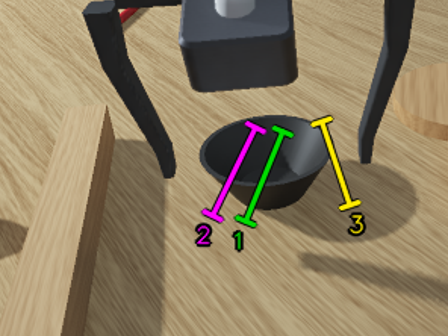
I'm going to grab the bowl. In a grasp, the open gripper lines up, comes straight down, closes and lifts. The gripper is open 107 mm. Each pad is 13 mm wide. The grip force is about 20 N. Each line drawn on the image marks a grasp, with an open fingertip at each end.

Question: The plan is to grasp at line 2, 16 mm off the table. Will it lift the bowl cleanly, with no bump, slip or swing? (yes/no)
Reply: yes
